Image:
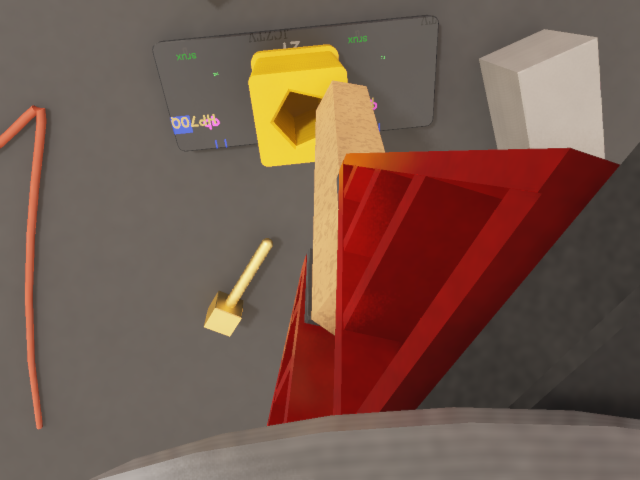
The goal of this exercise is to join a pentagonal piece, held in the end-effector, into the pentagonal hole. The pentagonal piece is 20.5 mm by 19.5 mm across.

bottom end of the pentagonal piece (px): (344, 106)
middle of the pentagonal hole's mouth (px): (302, 119)
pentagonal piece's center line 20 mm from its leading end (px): (347, 127)
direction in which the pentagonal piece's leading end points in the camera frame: [0.00, -0.61, 0.80]
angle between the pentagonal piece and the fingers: 0.0°
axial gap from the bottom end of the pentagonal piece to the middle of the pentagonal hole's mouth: 1.4 mm
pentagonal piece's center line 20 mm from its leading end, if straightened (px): (352, 121)
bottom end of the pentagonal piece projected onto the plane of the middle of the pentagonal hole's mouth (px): (344, 105)

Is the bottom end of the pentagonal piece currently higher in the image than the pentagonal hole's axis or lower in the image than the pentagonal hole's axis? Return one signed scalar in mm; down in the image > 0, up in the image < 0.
-4.7

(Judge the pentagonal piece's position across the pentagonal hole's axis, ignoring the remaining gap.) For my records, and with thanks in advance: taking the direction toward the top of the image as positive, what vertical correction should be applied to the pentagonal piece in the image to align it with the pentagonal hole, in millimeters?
-4.7 mm

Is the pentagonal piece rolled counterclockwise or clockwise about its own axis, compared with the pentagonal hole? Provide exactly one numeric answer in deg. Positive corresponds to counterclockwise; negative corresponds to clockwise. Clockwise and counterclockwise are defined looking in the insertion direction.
3.8

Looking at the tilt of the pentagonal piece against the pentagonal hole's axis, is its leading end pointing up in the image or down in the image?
up

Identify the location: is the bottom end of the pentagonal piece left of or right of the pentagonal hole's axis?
right

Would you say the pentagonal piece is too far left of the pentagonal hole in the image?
No

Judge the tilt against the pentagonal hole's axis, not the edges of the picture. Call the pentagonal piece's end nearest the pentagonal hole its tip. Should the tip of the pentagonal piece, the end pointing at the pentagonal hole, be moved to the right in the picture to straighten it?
No

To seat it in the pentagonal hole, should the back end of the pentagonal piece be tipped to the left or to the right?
right
